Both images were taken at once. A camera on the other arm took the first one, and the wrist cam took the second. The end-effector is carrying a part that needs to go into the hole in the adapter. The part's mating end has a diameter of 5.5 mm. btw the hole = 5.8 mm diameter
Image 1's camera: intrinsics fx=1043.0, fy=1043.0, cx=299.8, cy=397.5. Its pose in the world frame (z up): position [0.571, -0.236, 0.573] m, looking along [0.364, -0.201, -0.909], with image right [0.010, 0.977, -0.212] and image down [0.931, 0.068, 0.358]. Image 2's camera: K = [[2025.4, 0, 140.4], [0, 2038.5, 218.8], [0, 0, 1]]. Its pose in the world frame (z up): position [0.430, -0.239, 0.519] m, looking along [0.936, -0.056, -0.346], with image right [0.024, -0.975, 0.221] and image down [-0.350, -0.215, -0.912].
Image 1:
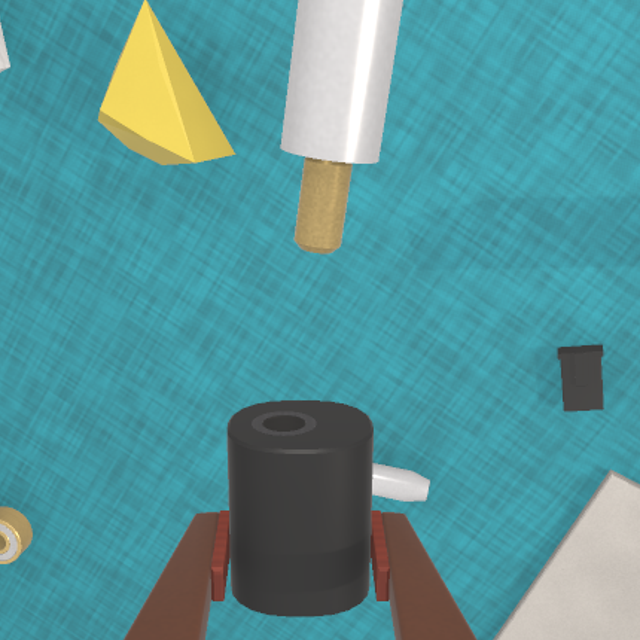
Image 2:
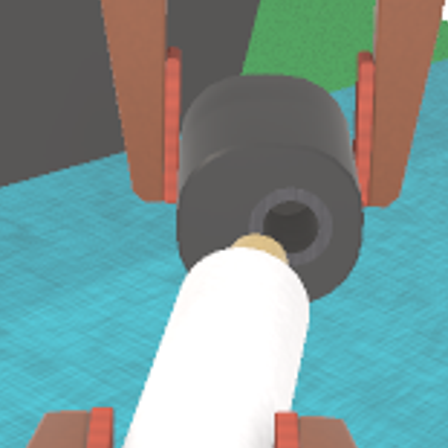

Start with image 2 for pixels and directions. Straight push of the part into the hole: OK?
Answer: Not yet. Swing the part's rear end 7 degrees right, pivoting on its tip. Shift the part 3 mm right and 7 mm away from the camera. Then guide it straight in.

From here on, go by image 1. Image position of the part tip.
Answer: [316, 249]

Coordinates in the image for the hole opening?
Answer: [284, 423]

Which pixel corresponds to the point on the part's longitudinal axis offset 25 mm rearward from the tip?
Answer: [347, 23]

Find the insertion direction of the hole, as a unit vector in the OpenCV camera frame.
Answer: [0.00, 0.94, 0.35]

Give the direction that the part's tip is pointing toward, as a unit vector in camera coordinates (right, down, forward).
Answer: [-0.13, 0.93, 0.35]

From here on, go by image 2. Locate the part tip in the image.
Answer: [257, 259]

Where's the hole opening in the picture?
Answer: [290, 227]

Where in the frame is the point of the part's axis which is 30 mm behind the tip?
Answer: [214, 410]

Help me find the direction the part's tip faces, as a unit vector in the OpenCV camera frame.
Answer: [0.16, -0.36, 0.92]

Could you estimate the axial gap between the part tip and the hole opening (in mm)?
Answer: 25 mm

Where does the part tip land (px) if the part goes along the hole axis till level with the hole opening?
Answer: [253, 166]

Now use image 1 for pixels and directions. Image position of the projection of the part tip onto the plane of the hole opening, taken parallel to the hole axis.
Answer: [315, 442]
